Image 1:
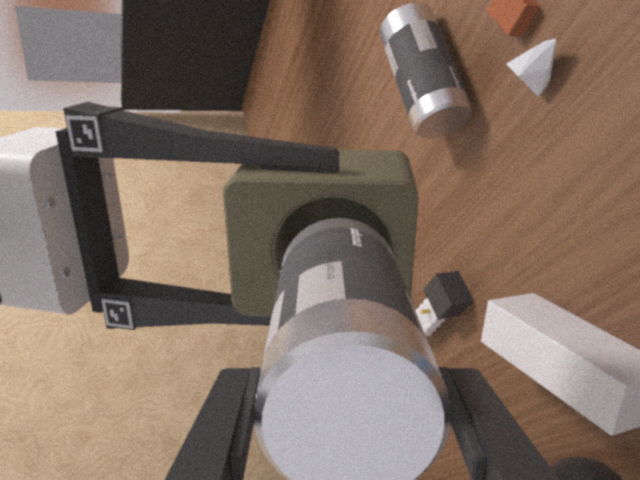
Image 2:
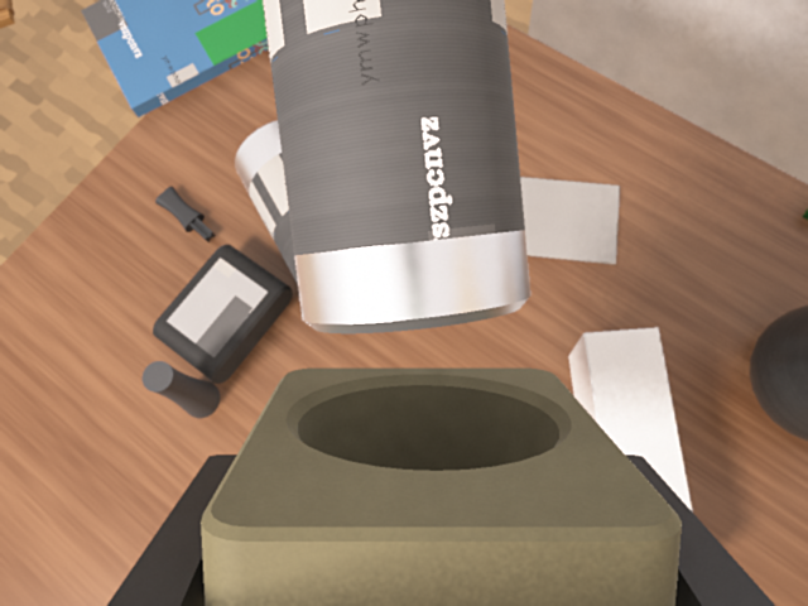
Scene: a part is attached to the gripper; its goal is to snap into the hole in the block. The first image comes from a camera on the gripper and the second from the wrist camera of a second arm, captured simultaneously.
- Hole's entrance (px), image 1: (333, 255)
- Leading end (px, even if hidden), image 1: (338, 271)
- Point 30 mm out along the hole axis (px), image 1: (328, 290)
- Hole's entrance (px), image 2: (427, 412)
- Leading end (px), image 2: (416, 316)
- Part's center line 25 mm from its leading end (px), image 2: (402, 183)
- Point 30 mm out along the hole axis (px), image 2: (428, 255)
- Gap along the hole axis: 18 mm
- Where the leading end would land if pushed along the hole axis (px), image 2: (416, 407)
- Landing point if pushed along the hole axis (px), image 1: (340, 251)
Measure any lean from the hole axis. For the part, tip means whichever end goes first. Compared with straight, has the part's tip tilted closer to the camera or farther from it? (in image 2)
Closer to the camera.
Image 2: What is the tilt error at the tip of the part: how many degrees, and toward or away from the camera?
4° toward the camera
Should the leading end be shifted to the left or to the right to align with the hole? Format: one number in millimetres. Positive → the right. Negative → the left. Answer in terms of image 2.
2
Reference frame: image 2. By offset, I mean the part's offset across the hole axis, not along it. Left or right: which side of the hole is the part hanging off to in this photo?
left
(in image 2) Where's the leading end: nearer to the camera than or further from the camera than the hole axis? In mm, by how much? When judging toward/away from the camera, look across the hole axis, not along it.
3 mm further
